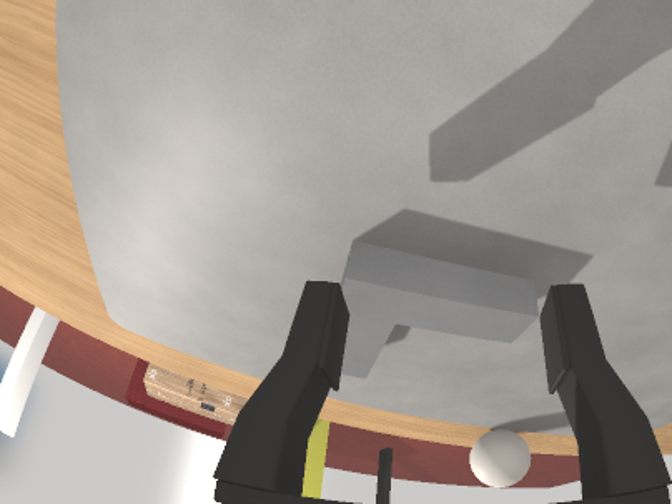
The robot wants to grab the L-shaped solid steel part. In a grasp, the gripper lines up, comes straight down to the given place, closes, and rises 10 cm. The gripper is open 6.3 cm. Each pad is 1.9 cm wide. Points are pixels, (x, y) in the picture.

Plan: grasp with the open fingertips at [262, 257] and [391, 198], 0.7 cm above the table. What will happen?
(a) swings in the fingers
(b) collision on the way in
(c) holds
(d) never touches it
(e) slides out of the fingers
d
